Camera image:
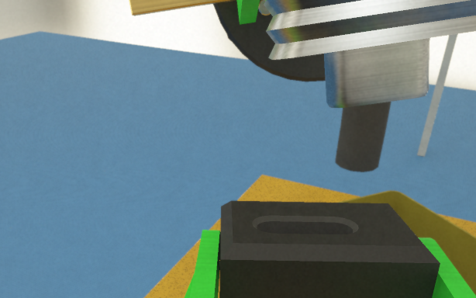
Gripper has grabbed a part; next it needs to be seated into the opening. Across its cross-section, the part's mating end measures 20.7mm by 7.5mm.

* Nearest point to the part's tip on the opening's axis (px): (316, 105)
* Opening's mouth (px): (305, 224)
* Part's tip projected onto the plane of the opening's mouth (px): (360, 212)
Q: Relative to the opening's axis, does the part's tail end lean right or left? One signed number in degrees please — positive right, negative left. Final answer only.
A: -9
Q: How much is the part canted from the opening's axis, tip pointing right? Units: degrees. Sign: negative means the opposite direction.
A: 9
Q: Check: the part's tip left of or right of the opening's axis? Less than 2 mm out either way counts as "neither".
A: Right
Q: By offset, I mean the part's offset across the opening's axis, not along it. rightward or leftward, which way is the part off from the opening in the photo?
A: rightward
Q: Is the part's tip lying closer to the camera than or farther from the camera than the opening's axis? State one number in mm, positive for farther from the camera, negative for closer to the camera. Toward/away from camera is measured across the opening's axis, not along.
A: 10.6
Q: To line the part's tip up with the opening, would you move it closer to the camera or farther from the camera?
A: Closer
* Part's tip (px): (376, 100)
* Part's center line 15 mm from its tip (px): (375, 23)
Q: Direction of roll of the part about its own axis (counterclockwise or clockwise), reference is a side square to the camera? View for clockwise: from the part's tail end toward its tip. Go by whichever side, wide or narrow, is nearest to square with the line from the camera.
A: Counterclockwise
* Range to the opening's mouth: 10.6 cm
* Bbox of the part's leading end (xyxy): [329, 93, 426, 108]
